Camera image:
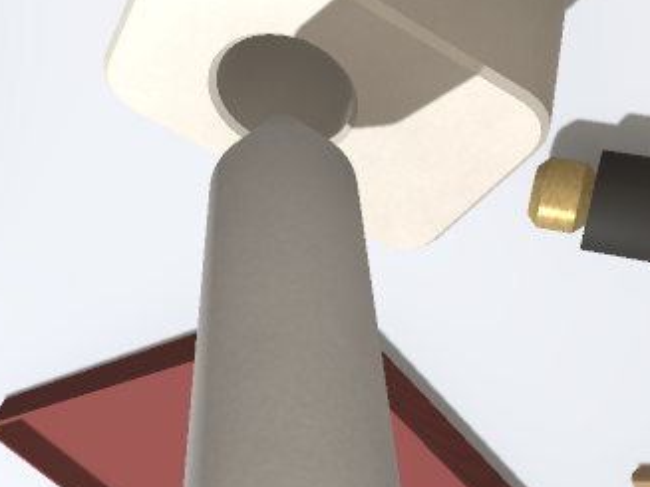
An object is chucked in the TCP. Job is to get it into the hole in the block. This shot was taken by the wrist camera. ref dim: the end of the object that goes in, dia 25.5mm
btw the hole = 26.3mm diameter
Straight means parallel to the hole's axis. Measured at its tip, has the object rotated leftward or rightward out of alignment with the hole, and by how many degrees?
Leftward, 10°

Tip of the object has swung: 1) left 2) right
1

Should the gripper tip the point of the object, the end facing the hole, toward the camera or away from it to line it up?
Toward the camera

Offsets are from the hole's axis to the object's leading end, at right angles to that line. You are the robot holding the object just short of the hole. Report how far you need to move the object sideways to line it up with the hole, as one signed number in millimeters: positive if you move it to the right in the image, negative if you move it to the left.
-2.0 mm

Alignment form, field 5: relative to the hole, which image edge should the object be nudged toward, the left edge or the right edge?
Left edge

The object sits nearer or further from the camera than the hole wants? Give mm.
Further, 6.0 mm.

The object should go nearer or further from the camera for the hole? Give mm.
Nearer, 6.0 mm.
